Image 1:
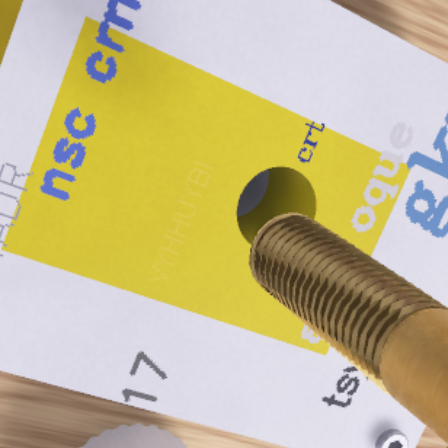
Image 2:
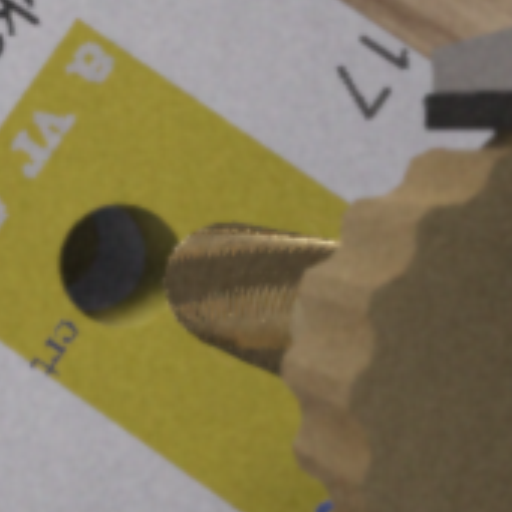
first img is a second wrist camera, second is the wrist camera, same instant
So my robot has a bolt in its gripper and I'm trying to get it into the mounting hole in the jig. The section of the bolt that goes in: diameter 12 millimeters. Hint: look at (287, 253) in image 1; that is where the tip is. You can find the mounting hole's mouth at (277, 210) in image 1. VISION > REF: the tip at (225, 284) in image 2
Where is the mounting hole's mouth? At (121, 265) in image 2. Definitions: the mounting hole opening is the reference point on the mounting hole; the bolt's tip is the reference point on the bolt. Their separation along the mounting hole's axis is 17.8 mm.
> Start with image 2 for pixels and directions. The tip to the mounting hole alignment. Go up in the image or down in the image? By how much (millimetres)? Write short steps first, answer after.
Tip at (225, 284), mounting hole at (121, 265)
Gap along the axis ≈ 17.8 mm
Pushed straight in, it lands at (179, 270)
Its miss has a component of 4.0 px down in the image
Scale that way ≈ 9.51 px/mm
Offset = 4.0 / 9.51 = 0.4 mm
Answer: Up, 0.4 mm
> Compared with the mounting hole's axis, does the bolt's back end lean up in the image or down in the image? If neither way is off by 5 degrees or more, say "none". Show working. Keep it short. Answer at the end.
Tip at (225, 284)
50 mm back along its center line: (436, 349)
If it were straight, that would be at (436, 349)
The difference has a component of 0.0 px up in the image
At about 15.53 px/mm, that's 0.0 / 15.53 = 0.0 mm
Its back end leans asin(0.0 / 50) = 0° that way
Answer: none
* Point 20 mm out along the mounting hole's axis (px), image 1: (333, 249)
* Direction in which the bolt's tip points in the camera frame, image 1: [-0.43, -0.45, 0.78]
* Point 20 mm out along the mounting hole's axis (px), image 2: (166, 281)
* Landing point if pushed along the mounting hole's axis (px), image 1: (240, 218)
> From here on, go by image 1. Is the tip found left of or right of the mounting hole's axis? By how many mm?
Left, 6.0 mm
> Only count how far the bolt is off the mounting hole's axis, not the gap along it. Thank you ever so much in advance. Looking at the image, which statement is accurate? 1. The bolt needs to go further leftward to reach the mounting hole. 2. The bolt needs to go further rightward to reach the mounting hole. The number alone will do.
2
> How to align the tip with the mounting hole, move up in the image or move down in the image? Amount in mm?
Up, 0.4 mm
